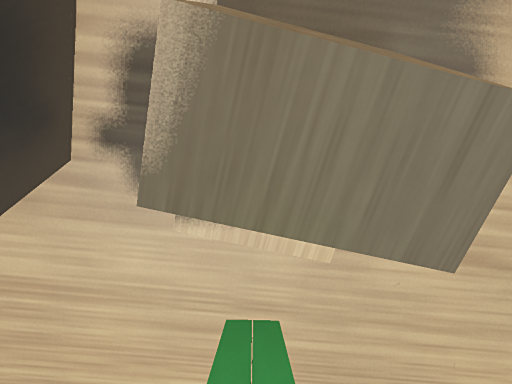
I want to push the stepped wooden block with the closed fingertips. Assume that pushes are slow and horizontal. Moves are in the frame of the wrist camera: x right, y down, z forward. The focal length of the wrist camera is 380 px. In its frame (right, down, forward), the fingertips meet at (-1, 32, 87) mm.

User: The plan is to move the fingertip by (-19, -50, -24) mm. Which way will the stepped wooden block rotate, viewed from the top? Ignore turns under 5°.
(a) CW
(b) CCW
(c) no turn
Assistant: a

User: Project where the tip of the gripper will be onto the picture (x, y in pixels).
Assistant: (136, 82)

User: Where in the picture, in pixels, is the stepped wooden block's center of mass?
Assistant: (295, 127)

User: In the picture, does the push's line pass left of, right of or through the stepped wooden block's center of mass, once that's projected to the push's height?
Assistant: Left of it
